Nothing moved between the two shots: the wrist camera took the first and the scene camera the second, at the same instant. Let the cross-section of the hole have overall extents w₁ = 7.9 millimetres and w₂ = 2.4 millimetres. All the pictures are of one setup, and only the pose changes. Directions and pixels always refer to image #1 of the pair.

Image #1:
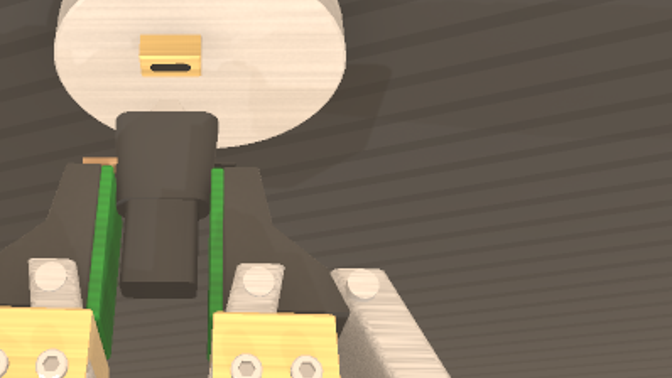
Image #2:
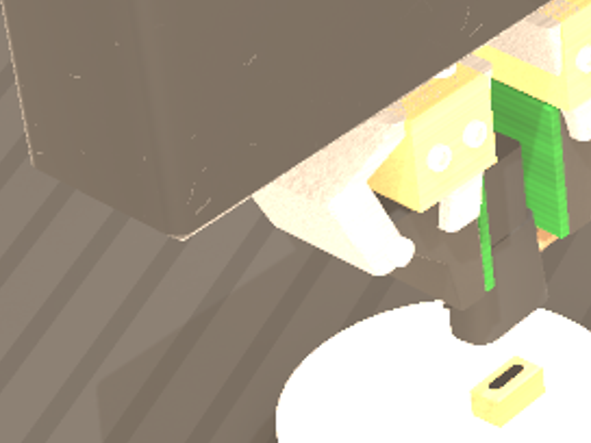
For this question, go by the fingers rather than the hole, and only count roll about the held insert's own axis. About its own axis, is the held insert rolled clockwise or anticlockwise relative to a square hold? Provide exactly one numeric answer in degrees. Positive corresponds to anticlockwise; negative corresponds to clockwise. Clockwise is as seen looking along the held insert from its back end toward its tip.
2

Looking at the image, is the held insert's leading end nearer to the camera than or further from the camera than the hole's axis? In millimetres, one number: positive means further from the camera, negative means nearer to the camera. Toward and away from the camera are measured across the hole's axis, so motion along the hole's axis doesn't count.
0

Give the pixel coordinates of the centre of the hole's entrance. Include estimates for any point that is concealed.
(170, 67)

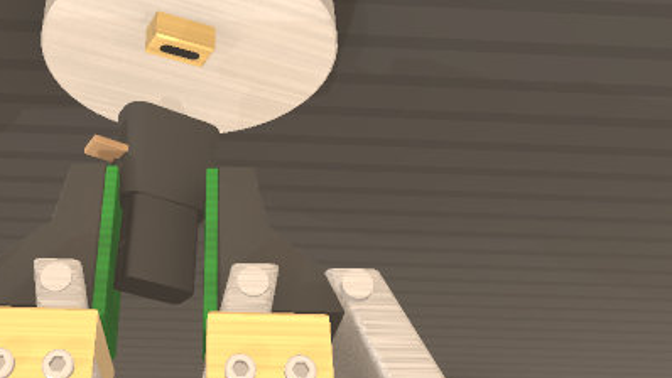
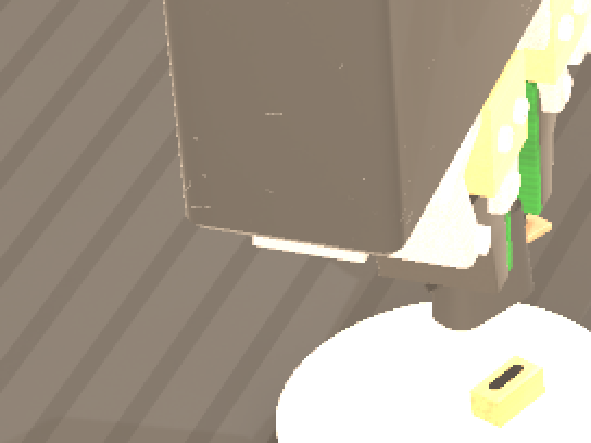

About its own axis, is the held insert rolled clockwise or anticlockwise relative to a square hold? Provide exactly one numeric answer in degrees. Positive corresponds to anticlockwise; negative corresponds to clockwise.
-27

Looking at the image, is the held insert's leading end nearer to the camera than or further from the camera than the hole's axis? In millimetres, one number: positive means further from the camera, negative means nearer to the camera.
4

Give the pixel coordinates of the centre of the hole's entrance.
(179, 52)

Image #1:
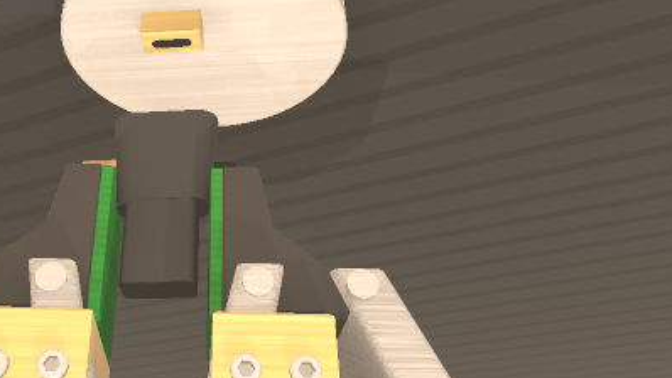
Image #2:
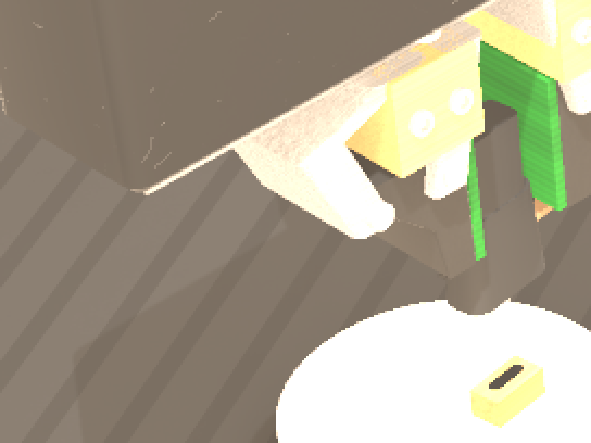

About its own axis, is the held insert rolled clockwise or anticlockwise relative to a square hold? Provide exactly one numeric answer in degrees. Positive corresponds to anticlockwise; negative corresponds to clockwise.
7

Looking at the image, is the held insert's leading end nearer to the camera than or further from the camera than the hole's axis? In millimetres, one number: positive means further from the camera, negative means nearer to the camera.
0

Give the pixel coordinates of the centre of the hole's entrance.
(171, 43)

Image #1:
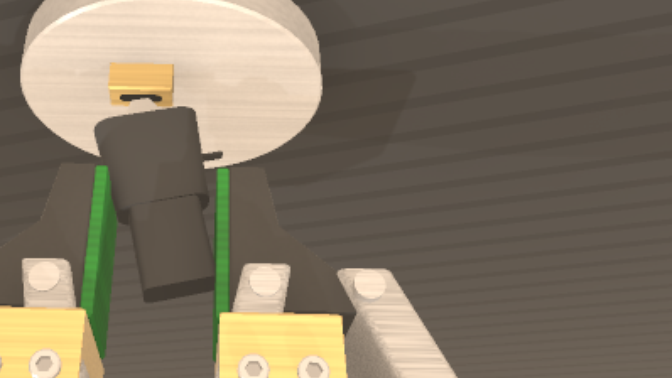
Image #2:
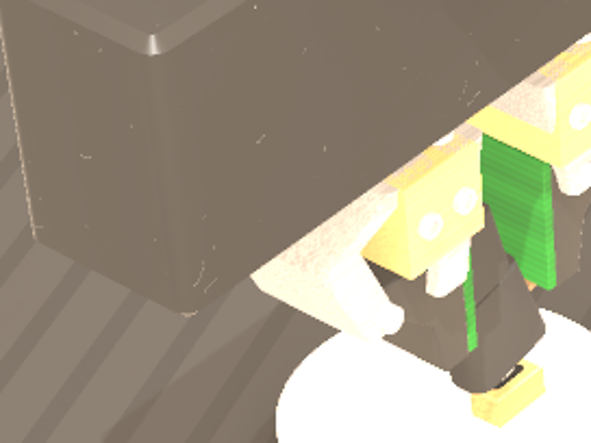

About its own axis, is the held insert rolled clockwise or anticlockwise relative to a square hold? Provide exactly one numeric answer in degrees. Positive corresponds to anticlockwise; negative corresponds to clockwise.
-2

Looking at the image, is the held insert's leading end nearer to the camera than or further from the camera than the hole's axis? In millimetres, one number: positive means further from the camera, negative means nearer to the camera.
0

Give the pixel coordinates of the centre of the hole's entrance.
(140, 98)
